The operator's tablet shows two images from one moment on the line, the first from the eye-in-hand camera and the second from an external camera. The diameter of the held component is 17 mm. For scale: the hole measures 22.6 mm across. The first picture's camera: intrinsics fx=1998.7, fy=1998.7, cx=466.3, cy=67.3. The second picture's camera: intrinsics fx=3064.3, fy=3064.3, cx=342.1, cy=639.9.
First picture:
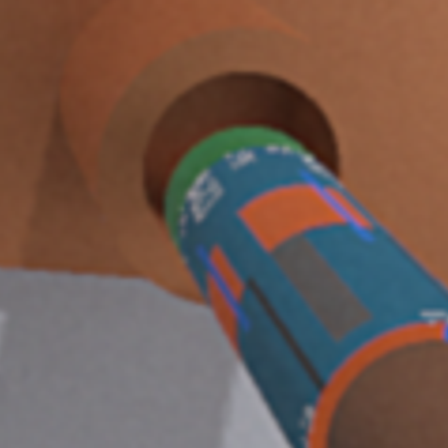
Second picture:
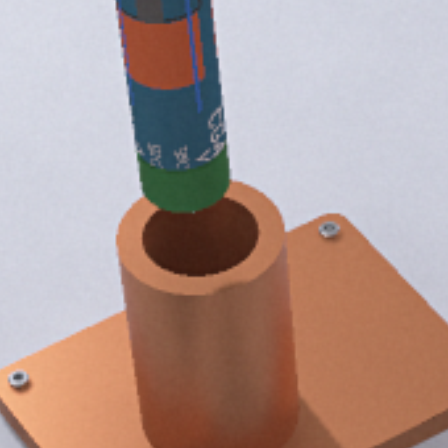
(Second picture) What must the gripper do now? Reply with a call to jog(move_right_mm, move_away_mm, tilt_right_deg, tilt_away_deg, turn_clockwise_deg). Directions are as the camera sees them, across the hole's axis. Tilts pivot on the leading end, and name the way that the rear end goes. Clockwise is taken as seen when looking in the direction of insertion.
jog(1.6, 1.9, 0, 0, 0)
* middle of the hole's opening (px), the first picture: (242, 169)
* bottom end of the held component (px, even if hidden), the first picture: (244, 204)
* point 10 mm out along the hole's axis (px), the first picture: (258, 188)
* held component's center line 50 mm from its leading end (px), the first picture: (345, 335)
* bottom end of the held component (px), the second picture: (186, 185)
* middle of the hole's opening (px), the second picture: (200, 234)
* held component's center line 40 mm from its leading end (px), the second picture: (165, 18)
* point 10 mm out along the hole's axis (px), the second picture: (196, 196)
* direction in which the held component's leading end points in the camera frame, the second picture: [0.05, 0.63, 0.78]
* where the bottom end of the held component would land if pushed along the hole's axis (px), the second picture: (192, 242)
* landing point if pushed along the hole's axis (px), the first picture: (222, 175)
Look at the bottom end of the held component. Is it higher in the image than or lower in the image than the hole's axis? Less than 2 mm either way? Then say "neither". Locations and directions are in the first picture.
neither
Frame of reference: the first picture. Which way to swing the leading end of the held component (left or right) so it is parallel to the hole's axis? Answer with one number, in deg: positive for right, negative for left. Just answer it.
0
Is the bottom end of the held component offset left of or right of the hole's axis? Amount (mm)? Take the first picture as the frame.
left, 2.4 mm
